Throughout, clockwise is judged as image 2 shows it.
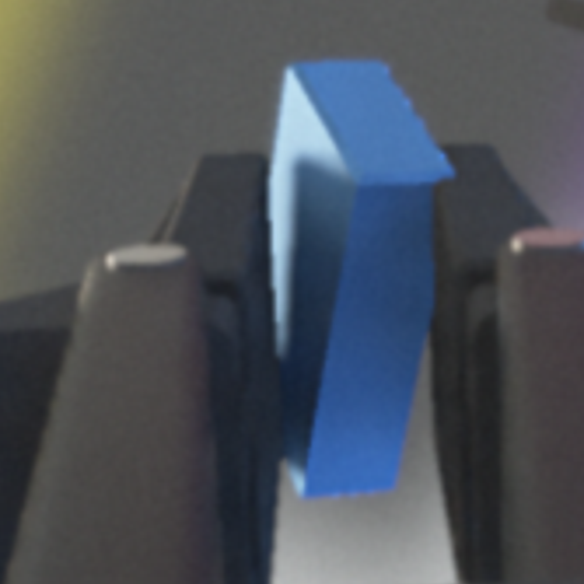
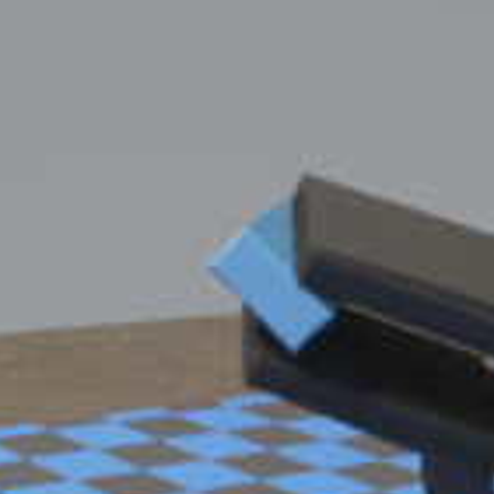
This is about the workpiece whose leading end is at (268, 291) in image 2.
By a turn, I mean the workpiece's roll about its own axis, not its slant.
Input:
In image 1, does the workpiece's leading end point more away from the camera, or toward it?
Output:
Away
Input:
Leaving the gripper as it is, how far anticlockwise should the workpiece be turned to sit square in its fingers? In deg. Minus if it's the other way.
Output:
16
